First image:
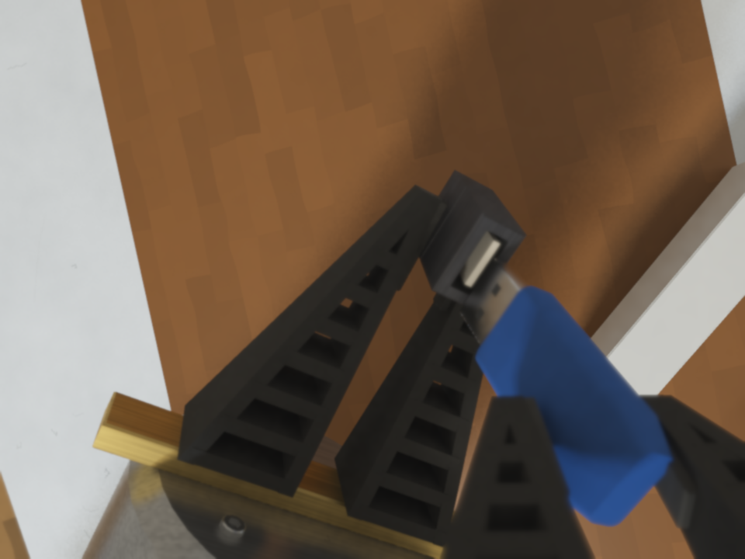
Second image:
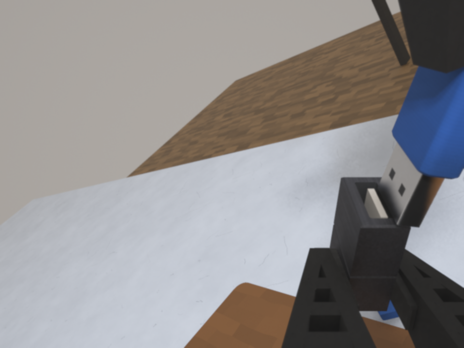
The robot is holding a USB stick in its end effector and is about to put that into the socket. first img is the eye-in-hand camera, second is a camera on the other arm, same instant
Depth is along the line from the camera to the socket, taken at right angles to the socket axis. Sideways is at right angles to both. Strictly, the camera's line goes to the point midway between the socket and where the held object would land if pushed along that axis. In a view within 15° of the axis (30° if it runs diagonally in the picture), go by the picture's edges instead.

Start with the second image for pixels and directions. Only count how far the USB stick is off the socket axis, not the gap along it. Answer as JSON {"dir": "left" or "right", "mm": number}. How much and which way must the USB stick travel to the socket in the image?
{"dir": "left", "mm": 4.6}
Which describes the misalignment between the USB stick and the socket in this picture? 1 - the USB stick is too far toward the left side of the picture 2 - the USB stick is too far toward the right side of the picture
2
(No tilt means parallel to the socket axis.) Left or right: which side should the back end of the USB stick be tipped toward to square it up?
Left
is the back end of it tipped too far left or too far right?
right
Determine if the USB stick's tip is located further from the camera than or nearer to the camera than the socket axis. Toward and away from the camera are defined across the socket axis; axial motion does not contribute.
Nearer
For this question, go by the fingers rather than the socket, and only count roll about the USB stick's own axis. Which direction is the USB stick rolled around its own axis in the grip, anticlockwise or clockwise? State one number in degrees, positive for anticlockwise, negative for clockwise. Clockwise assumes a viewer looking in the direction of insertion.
-29.8
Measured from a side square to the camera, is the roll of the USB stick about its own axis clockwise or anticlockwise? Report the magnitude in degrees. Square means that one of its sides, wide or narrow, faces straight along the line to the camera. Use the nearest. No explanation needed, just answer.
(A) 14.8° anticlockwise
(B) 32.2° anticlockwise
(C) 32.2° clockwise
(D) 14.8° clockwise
B
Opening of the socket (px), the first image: (479,264)
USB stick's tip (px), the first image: (485,288)
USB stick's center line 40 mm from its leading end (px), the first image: (600,448)
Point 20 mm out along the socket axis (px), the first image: (511,321)
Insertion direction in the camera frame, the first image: [-0.11, -0.46, 0.88]
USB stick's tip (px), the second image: (396,207)
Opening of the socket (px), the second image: (373,199)
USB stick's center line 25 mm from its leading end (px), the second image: (453,86)
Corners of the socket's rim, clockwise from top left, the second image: (354,182), (376,182), (394,218), (370,218)
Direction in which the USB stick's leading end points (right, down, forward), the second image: [-0.17, 0.83, 0.54]
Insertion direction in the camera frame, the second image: [0.00, 0.84, 0.54]
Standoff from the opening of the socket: 0.5 mm
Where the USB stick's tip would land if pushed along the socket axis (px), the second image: (396,209)
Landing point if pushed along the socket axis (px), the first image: (484,287)
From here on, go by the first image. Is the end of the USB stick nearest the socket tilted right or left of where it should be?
left
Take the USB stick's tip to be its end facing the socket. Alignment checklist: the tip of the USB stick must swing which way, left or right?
right
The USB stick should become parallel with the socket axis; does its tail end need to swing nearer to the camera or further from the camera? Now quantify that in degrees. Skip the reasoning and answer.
Nearer, 8.2°
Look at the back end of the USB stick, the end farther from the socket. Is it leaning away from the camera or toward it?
Away
